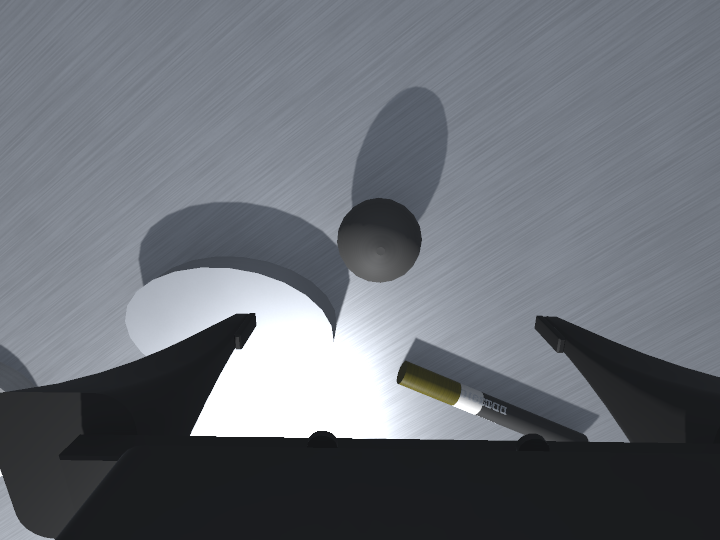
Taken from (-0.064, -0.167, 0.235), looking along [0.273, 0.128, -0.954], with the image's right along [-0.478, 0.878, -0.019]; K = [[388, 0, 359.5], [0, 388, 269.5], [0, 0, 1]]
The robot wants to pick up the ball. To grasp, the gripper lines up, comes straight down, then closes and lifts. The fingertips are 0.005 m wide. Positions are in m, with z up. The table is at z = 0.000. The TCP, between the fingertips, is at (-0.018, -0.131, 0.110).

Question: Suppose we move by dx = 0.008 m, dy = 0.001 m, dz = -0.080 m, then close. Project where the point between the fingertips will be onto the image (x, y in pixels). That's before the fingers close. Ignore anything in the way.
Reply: (378, 270)

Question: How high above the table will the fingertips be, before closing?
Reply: 0.030 m

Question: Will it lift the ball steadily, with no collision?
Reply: No

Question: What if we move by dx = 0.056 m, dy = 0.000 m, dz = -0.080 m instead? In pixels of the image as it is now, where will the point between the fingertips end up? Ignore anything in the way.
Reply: (337, 339)

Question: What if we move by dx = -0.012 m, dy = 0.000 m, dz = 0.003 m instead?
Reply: (413, 296)

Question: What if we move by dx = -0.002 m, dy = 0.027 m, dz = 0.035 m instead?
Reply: (494, 412)
